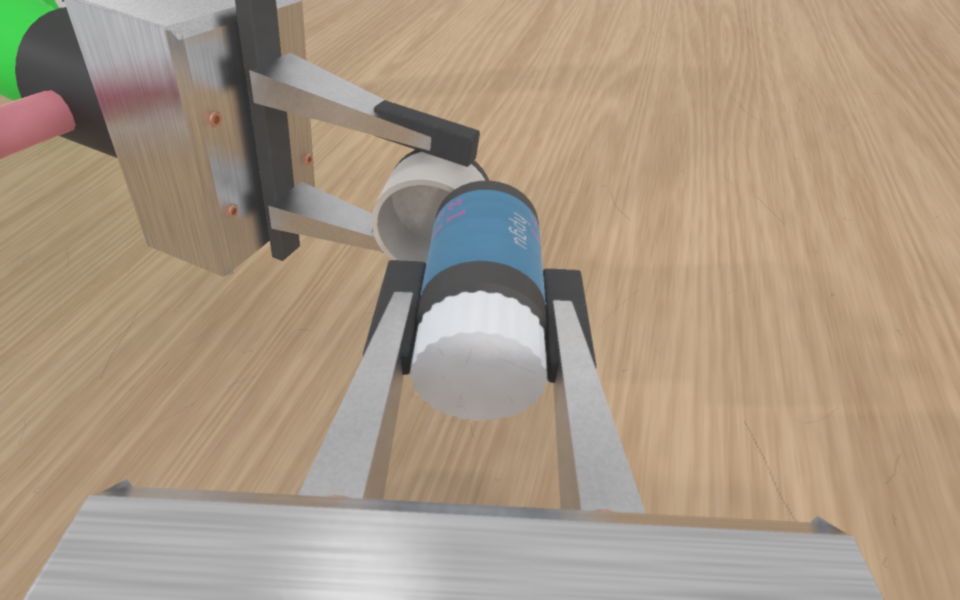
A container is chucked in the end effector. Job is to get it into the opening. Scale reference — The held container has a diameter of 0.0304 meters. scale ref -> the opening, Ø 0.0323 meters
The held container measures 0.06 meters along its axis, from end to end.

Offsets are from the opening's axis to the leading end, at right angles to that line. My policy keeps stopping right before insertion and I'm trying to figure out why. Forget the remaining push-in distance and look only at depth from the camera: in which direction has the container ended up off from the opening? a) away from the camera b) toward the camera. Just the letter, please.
b

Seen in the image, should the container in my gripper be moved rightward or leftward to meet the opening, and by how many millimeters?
Leftward, 16.5 mm

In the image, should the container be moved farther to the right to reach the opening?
No

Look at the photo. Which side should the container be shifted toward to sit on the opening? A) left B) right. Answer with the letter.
A

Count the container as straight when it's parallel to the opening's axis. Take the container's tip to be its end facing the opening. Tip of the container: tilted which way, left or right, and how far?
4.9° to the left
